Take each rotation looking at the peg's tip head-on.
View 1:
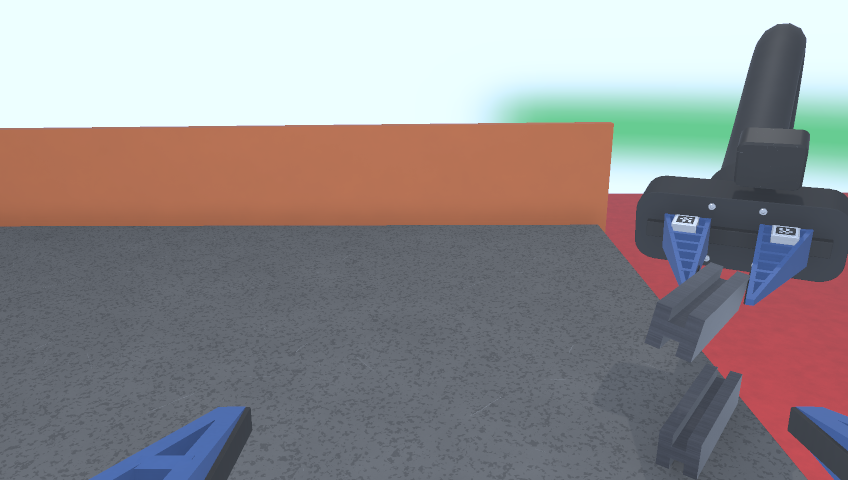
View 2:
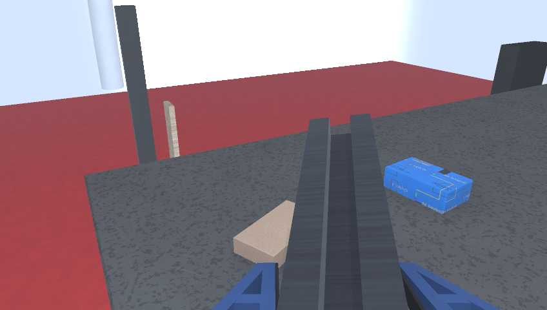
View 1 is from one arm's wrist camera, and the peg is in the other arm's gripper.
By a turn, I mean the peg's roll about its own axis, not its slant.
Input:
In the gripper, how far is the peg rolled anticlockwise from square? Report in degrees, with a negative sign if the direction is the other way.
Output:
-10
